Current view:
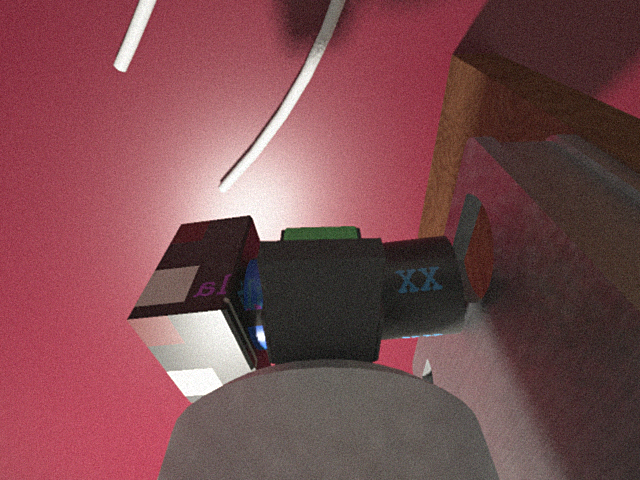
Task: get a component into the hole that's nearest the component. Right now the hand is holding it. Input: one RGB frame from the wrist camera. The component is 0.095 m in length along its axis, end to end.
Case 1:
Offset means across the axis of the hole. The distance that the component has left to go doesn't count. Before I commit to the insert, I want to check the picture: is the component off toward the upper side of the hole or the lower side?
It's off toward the lower side in the picture.
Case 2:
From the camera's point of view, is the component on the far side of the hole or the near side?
The far side
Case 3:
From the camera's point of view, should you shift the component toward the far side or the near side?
The near side
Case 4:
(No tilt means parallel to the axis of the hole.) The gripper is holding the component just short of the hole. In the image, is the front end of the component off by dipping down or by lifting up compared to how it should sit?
up
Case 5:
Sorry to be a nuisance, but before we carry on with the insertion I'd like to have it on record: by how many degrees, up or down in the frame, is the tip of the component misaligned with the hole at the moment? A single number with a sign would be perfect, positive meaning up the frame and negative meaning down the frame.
+5°
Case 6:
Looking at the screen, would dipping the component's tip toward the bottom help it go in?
Yes
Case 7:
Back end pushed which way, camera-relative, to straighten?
Toward the camera.
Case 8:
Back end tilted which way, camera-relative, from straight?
Away from the camera.
